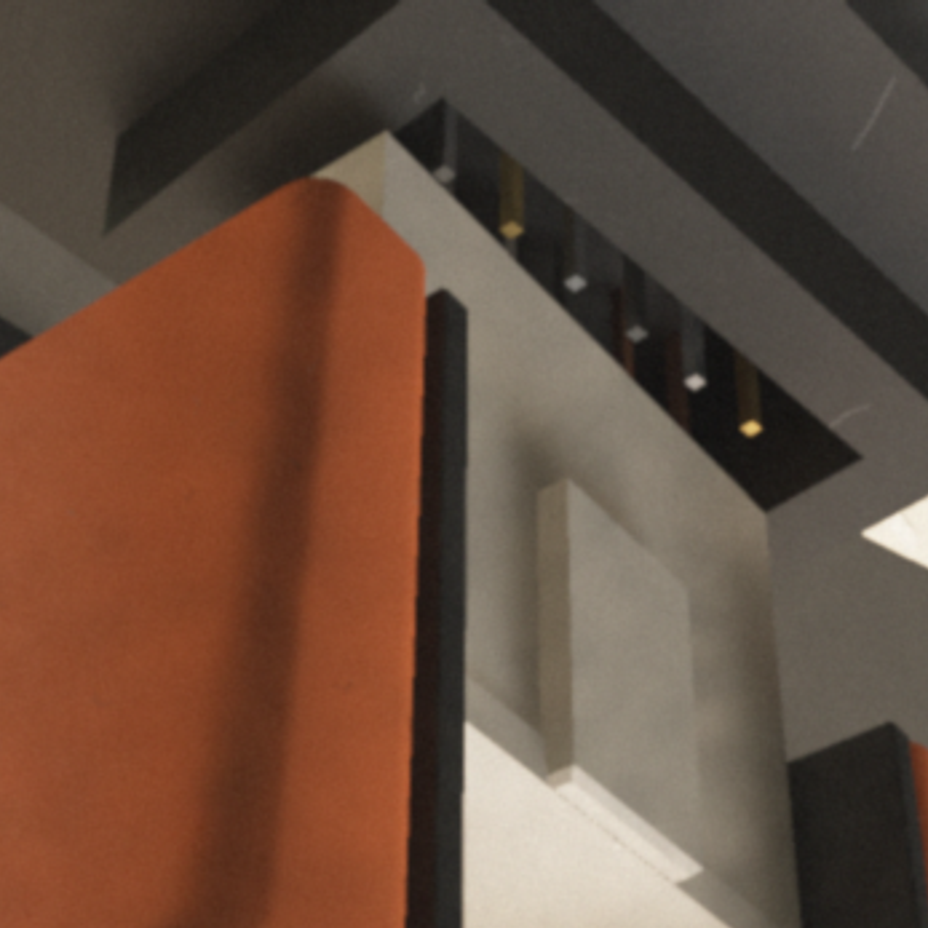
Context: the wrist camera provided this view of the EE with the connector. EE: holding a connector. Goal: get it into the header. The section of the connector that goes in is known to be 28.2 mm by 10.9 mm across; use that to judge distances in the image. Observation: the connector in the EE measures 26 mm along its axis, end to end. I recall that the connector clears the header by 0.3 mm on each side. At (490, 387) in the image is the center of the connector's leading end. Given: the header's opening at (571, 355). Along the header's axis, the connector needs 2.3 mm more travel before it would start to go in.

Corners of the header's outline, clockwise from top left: (247, 243), (442, 97), (864, 457), (675, 564)
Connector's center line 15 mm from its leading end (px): (489, 656)
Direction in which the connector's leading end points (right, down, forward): [0.00, -0.81, 0.59]
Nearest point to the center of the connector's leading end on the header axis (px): (572, 393)
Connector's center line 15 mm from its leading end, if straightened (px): (489, 656)
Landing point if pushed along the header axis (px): (490, 350)
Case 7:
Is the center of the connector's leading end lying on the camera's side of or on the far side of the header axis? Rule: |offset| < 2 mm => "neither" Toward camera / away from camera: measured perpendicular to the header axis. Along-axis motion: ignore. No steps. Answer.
neither
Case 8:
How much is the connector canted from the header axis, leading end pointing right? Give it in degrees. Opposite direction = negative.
0
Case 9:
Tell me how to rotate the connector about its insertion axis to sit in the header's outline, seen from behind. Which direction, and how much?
Counterclockwise, 6 degrees
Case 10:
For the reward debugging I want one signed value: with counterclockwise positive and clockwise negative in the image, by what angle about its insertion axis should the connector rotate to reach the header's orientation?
6°
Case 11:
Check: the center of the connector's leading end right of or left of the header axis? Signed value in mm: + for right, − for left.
-3.6
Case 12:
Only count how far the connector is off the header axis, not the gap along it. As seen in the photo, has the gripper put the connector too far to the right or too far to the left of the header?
It has put it too far to the left.
